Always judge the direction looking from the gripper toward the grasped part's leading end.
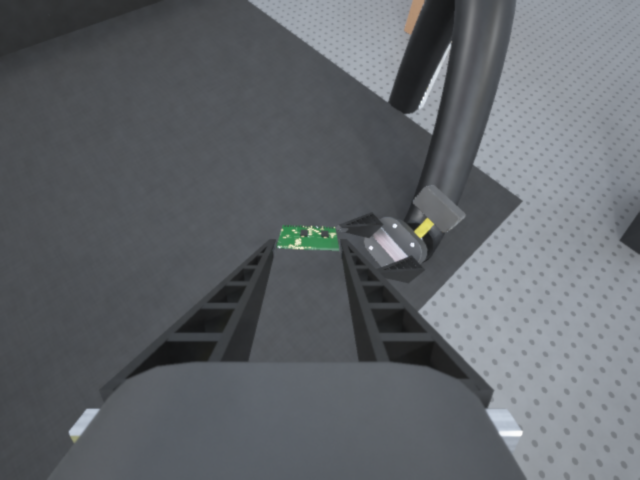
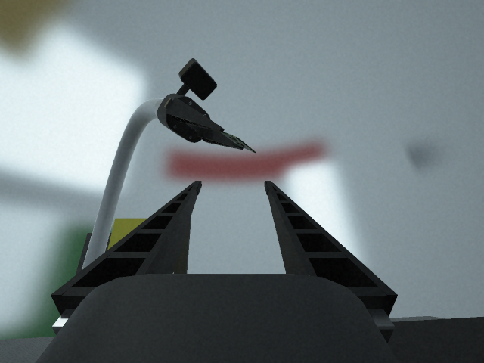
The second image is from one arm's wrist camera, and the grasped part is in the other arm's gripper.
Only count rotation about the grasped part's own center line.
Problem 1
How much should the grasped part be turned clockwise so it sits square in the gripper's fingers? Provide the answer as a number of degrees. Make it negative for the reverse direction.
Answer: -3

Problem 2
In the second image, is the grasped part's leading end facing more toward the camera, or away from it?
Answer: toward
